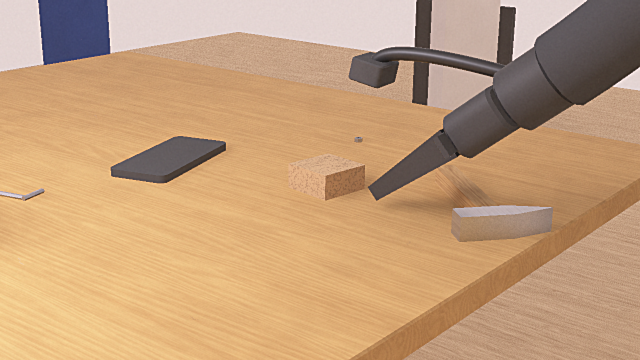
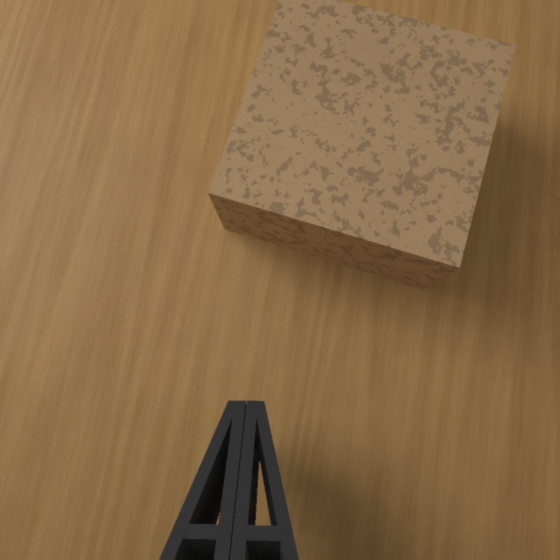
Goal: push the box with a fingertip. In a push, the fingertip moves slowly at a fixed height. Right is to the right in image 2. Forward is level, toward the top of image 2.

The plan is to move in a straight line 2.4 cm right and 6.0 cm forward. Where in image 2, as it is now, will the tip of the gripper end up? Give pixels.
[344, 185]

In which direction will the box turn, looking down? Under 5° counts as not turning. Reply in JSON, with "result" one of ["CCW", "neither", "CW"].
{"result": "neither"}
